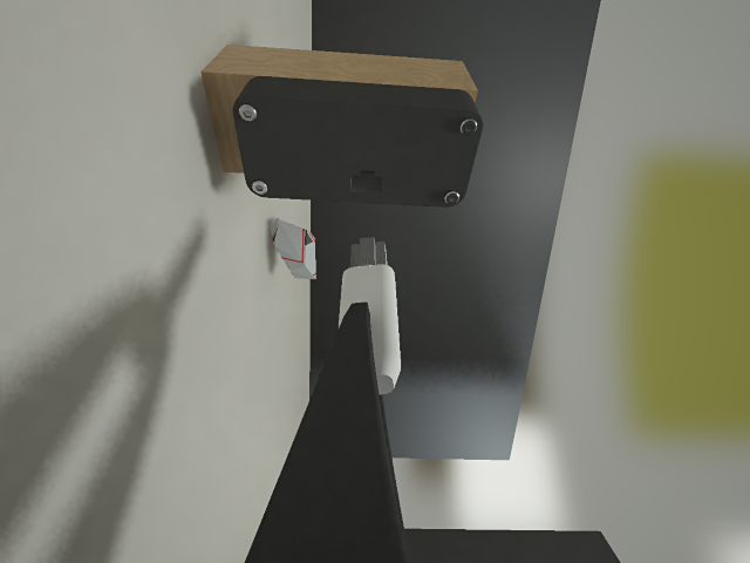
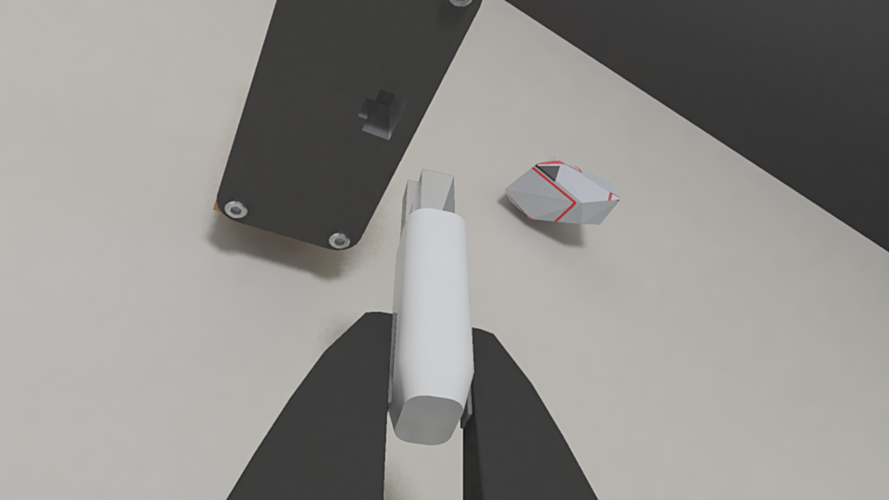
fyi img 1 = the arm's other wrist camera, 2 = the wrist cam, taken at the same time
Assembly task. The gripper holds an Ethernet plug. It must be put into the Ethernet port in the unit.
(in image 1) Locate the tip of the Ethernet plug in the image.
[369, 249]

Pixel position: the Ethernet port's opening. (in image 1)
[366, 184]

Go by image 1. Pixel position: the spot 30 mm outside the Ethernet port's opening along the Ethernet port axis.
[365, 233]

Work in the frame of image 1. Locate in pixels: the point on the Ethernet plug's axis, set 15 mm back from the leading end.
[369, 278]

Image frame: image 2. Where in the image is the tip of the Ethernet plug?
[431, 193]

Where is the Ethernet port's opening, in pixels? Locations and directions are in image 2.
[384, 115]

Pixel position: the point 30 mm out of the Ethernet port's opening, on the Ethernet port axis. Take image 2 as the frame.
[382, 195]

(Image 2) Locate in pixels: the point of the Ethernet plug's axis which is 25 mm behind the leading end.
[430, 278]

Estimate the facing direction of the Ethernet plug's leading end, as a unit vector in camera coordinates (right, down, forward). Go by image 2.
[-0.01, -0.67, 0.74]

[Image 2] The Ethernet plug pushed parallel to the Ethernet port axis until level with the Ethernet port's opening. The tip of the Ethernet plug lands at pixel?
[427, 124]

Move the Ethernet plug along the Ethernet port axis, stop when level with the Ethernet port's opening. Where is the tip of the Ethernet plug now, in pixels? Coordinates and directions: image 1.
[369, 207]

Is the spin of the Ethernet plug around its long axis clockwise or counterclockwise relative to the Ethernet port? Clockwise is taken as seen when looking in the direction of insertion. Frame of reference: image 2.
Counterclockwise

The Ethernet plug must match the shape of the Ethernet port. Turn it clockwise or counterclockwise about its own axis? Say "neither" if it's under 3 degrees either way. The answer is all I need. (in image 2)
Clockwise

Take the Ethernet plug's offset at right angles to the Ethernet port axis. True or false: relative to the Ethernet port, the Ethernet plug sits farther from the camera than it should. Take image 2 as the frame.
True

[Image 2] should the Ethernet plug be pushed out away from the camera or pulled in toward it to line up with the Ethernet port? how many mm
pulled in toward the camera, 2.6 mm

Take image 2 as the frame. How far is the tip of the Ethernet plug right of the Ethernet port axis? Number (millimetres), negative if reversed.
9.9

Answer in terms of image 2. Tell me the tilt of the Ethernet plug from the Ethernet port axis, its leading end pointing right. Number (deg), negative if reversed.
2

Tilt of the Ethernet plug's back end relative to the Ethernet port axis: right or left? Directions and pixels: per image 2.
Left

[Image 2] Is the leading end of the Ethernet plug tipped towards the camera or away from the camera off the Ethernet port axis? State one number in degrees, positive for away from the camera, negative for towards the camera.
1

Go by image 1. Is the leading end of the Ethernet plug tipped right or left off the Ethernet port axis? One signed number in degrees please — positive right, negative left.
0

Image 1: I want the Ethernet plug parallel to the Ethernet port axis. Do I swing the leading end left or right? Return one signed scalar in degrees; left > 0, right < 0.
0
